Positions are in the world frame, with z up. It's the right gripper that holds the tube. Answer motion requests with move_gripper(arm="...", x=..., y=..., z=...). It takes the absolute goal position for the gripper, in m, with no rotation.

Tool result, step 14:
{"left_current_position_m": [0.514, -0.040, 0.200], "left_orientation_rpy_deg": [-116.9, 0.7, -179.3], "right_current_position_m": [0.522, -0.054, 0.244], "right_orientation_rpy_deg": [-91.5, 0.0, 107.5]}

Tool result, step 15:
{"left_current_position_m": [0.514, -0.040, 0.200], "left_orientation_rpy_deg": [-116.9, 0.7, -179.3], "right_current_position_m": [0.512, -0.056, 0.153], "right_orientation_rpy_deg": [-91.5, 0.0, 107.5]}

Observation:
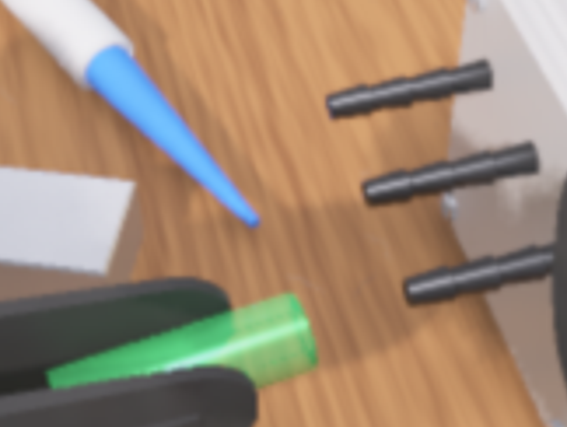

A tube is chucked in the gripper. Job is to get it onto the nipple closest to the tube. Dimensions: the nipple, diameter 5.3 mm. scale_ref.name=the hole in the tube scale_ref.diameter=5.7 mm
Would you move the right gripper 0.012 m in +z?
move_gripper(arm="right", x=0.512, y=-0.056, z=0.165)
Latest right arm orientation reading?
[-91.5, 0.0, 107.5]
